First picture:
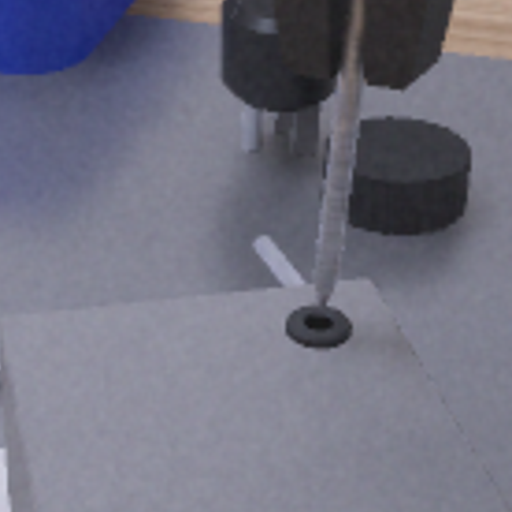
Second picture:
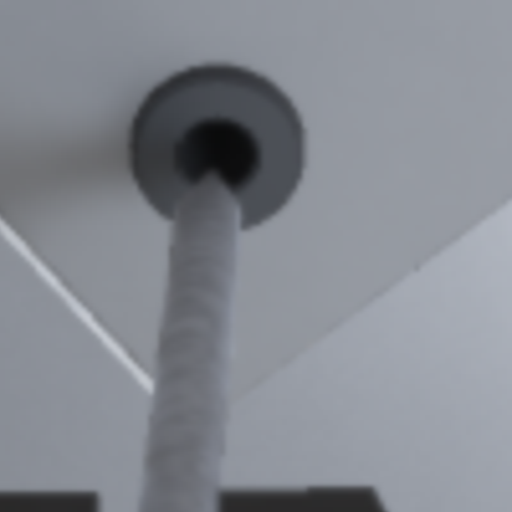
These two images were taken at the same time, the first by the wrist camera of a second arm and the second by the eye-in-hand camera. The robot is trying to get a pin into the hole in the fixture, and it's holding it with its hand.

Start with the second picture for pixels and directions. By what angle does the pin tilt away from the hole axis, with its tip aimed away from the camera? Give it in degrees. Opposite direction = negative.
-0.7
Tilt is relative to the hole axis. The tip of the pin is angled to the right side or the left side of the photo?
It is angled to the right side.
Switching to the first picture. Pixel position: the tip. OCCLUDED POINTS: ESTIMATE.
(321, 309)
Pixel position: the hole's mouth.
(318, 321)
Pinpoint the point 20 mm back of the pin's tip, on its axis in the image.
(336, 192)
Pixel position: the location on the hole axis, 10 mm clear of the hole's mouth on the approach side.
(322, 264)
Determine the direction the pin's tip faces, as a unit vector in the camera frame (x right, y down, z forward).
[-0.02, 0.86, 0.51]
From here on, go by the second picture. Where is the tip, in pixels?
(212, 174)
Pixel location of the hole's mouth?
(217, 157)
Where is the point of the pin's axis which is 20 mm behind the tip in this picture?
(195, 348)
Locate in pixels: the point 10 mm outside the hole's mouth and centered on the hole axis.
(219, 235)
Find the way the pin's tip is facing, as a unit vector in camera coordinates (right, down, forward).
[0.08, -0.32, 0.94]
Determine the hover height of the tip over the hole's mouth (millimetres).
2 mm
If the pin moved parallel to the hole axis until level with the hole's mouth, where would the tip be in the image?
(211, 158)
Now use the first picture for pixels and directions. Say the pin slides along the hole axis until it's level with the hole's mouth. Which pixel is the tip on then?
(321, 321)
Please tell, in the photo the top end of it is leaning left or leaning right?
right
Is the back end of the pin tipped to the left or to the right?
right
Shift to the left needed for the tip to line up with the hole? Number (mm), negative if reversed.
0
